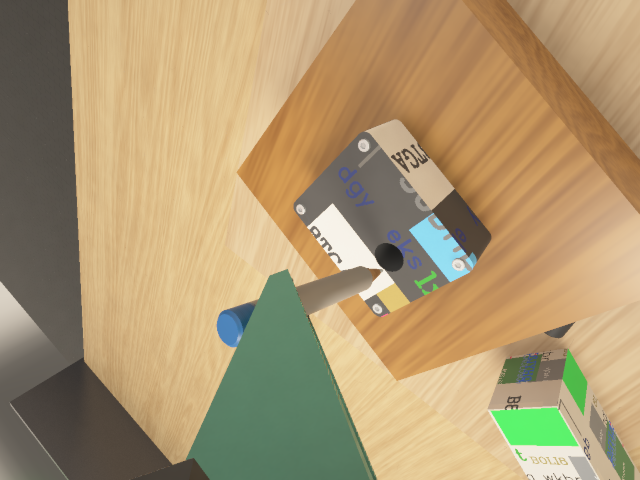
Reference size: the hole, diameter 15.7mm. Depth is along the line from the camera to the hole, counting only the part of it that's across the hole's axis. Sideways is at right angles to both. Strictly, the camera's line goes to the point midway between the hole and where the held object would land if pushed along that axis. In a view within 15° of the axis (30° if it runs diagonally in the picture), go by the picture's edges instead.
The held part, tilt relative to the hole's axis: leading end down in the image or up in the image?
down
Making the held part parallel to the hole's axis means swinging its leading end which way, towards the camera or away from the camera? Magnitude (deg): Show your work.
Leading end at [382, 270]
50 mm back along its center line: [322, 293]
If it were straight, that would be at [324, 328]
The difference has a component of 18.2 px towards the camera
At about 1.72 px/mm, that's 18.2 / 1.72 = 10.6 mm
Its tail end leans asin(10.6 / 50) = 12° that way, so its leading end points away from the camera
Final answer: towards, 12 degrees
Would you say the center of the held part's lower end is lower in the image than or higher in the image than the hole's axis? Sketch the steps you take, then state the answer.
Leading end at [382, 270], hole at [388, 257]
Gap along the axis ≈ 8.3 mm
Pushed straight in, it lands at [390, 262]
Its miss has a component of 4.6 px down in the image
Scale that way ≈ 2.06 px/mm
Offset = 4.6 / 2.06 = 2.2 mm
Final answer: lower
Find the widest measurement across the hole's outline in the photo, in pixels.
32 px
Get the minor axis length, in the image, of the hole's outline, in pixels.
25 px
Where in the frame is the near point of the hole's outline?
[398, 248]
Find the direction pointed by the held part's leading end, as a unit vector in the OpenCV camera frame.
[0.58, -0.11, 0.81]
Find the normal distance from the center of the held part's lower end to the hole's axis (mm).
2.9 mm
